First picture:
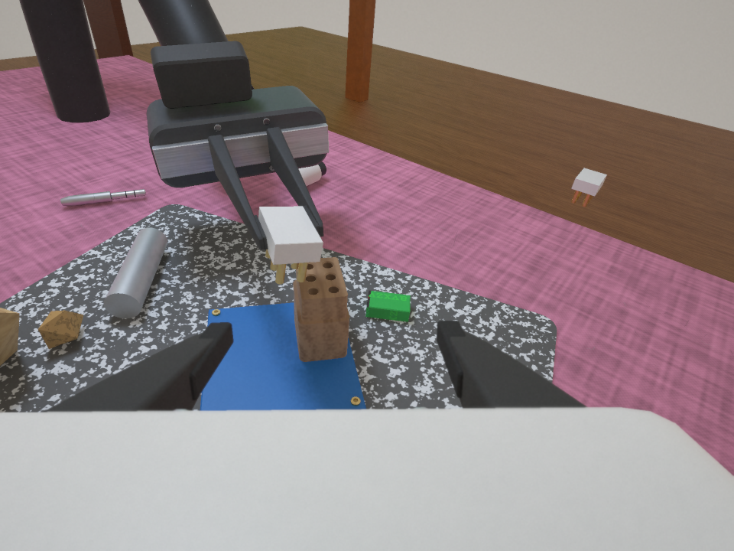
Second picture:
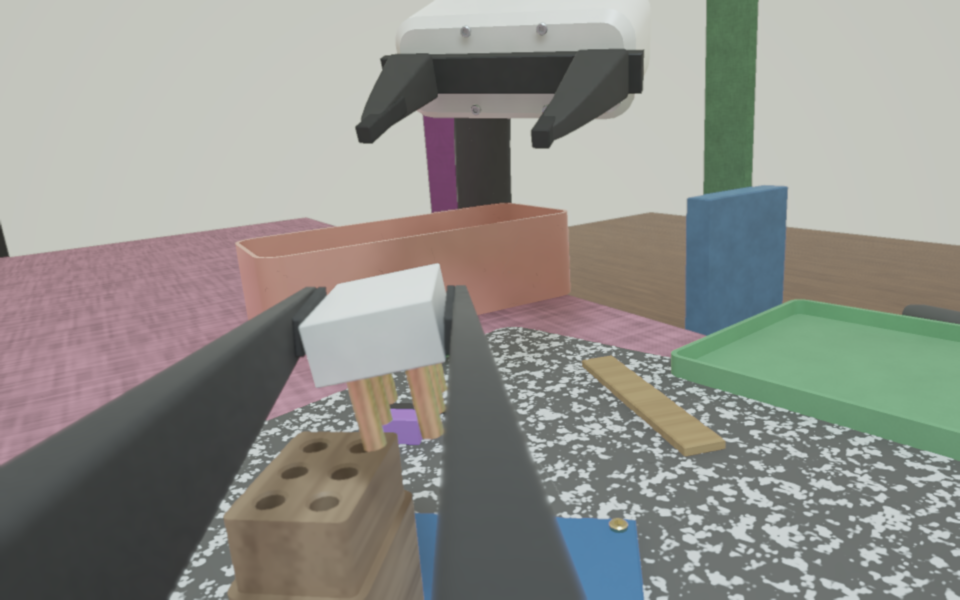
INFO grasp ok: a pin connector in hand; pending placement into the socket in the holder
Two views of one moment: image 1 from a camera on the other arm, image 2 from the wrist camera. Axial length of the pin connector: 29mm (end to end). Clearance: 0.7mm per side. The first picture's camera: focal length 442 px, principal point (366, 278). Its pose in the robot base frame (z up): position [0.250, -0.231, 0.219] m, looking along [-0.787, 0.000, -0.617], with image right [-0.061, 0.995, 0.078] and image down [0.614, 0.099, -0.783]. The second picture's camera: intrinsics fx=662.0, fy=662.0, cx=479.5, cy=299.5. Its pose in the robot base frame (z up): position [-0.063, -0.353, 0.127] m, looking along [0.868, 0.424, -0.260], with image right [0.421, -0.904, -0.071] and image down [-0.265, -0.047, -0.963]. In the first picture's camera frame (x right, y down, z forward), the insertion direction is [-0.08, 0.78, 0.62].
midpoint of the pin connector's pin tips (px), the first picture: (284, 267)
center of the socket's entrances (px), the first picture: (320, 277)
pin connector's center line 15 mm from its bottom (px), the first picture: (287, 245)
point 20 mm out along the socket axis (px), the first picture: (321, 249)
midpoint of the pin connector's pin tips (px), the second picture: (408, 416)
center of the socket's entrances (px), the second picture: (319, 470)
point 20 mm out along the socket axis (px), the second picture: (306, 388)
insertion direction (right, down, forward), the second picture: [0.07, 0.96, 0.26]
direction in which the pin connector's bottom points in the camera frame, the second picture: [0.20, 0.95, 0.23]
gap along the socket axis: 12 mm
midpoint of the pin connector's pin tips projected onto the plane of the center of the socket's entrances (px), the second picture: (414, 463)
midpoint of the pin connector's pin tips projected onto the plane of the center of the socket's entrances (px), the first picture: (285, 283)
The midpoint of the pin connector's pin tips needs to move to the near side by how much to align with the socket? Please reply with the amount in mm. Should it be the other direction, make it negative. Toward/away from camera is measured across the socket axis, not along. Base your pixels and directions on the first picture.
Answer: -6
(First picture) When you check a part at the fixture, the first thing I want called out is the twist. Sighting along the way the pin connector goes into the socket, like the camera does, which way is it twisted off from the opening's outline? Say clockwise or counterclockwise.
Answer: counterclockwise
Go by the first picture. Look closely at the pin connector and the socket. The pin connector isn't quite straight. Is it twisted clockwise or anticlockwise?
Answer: anticlockwise
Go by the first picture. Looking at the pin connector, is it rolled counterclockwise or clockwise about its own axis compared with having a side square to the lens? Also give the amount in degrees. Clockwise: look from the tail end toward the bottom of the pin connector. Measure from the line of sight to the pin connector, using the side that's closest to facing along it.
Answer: 19° counterclockwise
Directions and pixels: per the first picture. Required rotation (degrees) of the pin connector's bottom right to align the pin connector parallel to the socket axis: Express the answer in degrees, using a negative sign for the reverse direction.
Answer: 8
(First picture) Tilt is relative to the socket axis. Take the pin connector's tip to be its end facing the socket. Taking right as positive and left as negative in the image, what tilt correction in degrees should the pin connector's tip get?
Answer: 8°
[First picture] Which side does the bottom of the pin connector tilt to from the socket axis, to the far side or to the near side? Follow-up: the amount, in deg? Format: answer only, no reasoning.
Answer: 0°
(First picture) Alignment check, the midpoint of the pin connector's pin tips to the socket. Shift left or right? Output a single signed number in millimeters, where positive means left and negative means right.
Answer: -21
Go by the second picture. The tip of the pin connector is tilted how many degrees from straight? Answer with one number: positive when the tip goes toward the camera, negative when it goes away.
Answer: +3°
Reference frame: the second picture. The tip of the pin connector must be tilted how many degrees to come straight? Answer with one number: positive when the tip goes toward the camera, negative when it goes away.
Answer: -3°
